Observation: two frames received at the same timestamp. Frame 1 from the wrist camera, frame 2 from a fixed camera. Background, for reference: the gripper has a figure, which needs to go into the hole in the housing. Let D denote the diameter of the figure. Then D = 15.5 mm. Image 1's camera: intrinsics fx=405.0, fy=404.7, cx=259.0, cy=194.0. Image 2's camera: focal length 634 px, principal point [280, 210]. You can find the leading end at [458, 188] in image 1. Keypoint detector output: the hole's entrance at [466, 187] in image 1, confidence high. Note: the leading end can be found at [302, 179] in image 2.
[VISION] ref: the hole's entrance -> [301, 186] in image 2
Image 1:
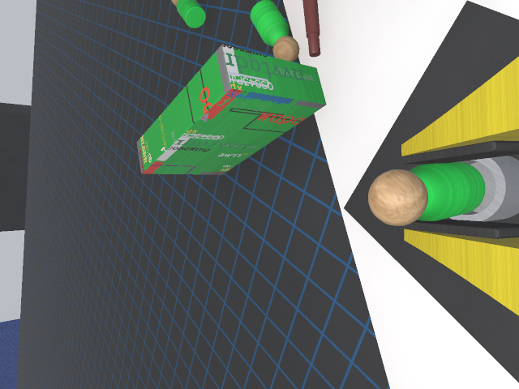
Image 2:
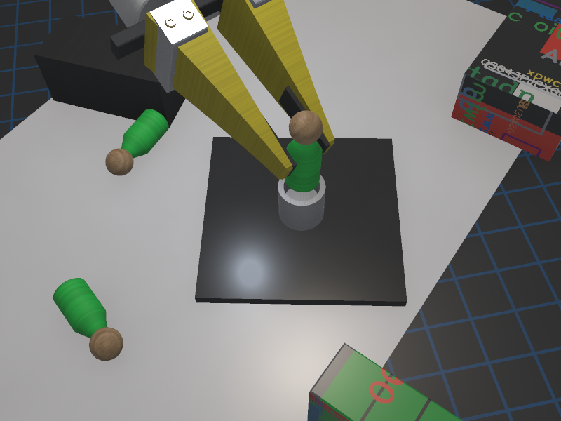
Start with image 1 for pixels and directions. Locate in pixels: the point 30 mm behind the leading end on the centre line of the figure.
[403, 196]
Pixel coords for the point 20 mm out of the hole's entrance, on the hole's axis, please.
[431, 188]
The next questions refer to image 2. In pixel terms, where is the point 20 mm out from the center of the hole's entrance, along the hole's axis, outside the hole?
[302, 158]
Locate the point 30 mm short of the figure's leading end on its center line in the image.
[305, 132]
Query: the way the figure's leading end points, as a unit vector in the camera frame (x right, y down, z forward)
[-0.02, 0.61, 0.79]
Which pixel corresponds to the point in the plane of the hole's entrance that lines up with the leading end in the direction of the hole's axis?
[302, 186]
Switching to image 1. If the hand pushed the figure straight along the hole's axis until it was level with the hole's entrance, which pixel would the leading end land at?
[466, 187]
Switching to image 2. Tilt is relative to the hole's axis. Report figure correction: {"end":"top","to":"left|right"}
{"end":"top","to":"left"}
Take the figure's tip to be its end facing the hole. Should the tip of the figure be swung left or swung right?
It should be swung right.
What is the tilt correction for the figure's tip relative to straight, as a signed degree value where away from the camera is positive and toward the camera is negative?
+3.5°
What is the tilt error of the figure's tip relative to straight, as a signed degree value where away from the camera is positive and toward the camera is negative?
-3.5°
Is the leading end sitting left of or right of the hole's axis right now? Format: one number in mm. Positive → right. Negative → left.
0
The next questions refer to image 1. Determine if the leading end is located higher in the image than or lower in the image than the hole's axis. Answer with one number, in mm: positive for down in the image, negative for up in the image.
0
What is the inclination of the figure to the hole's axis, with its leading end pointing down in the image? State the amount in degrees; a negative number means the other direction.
-3.5
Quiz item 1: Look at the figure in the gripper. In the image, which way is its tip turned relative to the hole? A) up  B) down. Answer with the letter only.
A
